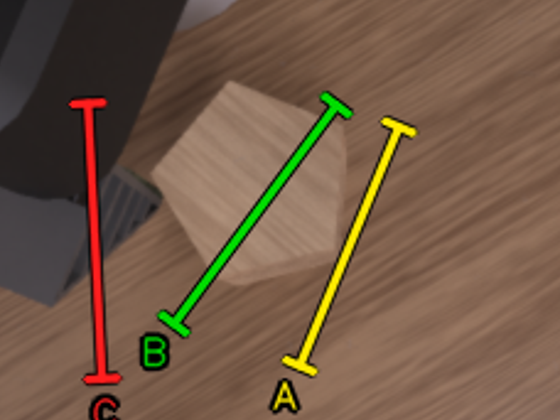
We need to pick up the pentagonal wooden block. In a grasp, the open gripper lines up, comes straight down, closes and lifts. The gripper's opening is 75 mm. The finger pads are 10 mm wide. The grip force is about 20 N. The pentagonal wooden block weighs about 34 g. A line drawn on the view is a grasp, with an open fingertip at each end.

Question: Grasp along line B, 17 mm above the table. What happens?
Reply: It's held firmly, and lifts cleanly.
